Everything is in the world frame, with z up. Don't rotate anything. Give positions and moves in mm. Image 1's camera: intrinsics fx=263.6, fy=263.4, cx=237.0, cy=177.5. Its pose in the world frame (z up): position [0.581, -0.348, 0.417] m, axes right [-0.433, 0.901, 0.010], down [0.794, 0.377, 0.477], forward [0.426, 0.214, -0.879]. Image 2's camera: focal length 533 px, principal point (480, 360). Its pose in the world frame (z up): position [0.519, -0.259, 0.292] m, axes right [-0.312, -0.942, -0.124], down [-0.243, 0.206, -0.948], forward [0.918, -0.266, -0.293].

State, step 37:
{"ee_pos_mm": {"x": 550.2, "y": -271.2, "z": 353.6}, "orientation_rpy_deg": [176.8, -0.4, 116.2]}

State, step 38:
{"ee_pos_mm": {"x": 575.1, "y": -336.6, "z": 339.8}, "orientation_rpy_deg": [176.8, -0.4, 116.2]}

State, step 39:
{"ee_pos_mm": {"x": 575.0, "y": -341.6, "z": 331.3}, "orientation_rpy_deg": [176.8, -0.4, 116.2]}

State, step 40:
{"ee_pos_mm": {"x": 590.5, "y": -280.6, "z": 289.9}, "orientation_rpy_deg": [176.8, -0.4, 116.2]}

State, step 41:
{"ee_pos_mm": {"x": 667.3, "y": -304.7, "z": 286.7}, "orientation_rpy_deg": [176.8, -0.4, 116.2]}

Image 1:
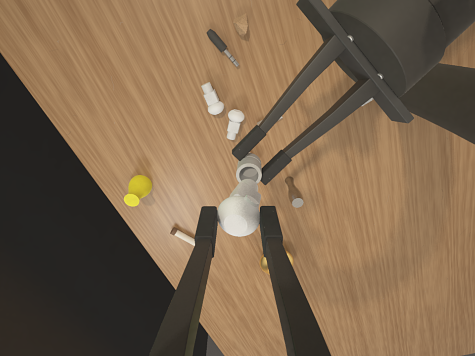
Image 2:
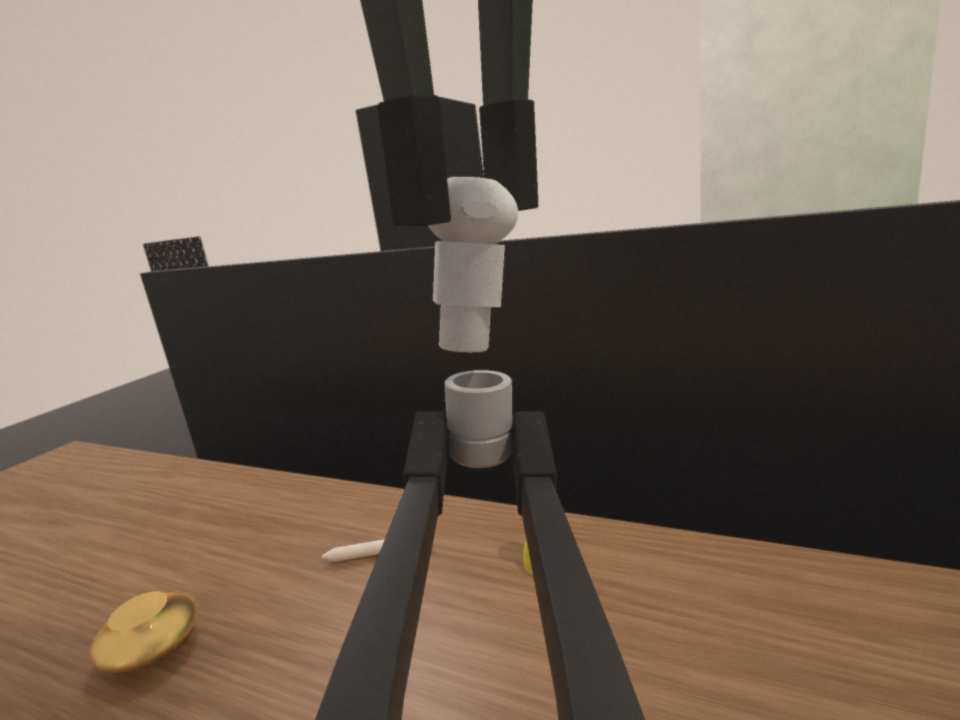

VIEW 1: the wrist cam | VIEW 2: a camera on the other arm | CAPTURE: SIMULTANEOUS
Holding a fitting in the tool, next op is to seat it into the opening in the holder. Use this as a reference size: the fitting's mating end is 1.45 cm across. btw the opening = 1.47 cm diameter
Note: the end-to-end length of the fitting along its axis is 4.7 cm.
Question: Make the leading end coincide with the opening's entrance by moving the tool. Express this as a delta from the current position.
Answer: {"x": -4.8, "y": -1.7, "z": -9.1}

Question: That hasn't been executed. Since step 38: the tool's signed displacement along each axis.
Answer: {"x": 92.2, "y": 31.9, "z": -53.1}
